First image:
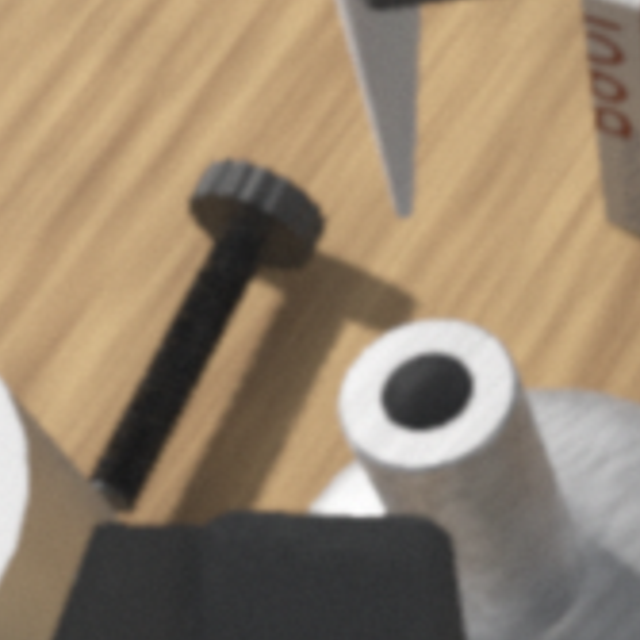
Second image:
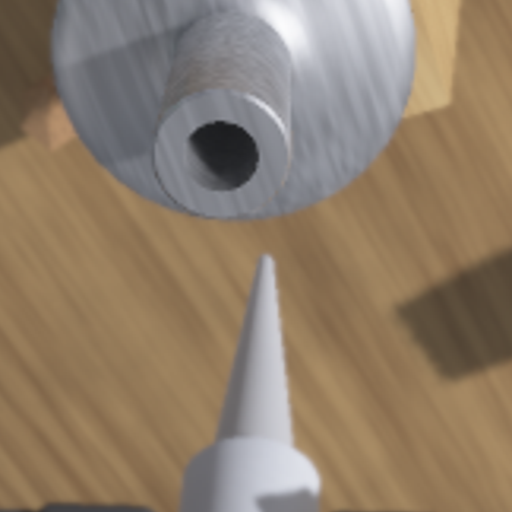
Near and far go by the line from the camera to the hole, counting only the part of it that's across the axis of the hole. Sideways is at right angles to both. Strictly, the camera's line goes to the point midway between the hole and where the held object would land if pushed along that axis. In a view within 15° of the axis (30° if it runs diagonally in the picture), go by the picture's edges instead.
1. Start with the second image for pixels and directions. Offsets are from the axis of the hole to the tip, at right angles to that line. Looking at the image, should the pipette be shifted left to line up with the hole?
Yes
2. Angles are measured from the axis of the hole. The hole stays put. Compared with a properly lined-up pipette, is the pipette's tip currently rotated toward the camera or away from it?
The tip is rotated 10° toward the camera.
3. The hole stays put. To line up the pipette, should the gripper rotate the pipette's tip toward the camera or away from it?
Rotate the tip 10° away from the camera.
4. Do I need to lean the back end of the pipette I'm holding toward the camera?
Yes.
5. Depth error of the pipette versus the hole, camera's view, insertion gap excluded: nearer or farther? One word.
farther
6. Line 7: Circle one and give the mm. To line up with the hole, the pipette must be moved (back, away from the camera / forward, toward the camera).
Forward, toward the camera, 3.9 mm
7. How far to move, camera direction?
3.9 mm toward the camera.
